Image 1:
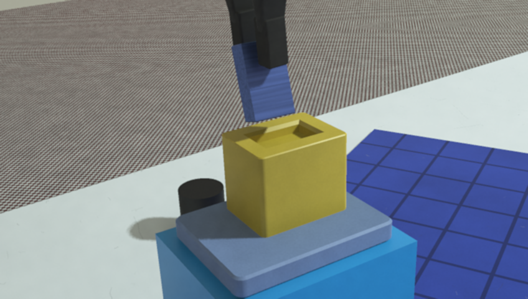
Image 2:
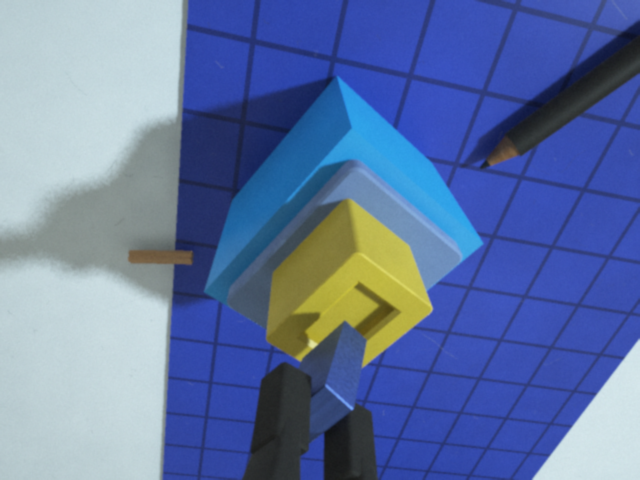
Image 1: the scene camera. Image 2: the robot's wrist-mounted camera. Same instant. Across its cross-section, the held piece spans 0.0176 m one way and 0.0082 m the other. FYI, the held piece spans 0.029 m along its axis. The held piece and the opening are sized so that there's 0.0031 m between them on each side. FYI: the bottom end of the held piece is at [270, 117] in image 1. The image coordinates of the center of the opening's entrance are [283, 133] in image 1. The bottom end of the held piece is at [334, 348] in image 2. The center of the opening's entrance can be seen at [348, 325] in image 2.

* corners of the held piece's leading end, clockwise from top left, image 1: [245, 122], [284, 113], [295, 113], [255, 122]
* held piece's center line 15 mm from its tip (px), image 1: [263, 79]
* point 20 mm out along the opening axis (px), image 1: [282, 83]
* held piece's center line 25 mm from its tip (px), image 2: [316, 406]
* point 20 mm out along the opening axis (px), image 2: [354, 378]
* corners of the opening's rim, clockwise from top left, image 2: [301, 337], [358, 286], [395, 312], [338, 360]
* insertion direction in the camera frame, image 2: [-0.03, -0.53, 0.85]
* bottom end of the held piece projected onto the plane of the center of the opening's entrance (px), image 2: [332, 331]
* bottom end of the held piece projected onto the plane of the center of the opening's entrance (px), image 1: [271, 134]
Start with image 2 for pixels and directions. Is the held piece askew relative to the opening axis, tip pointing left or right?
right
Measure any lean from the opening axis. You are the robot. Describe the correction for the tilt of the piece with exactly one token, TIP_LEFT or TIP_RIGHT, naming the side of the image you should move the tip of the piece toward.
TIP_LEFT
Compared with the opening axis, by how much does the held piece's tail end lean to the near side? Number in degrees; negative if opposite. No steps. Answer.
14
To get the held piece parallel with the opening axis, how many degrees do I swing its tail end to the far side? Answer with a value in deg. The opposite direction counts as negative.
14
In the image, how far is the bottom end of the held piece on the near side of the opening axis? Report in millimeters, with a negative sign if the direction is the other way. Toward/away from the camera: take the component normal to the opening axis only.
-2
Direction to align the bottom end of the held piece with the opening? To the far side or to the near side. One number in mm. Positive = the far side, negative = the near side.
-2
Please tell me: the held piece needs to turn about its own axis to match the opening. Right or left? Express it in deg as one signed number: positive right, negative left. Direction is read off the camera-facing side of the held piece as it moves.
0
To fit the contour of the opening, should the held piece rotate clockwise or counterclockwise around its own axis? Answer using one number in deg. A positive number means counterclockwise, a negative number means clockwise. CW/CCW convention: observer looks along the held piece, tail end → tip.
0
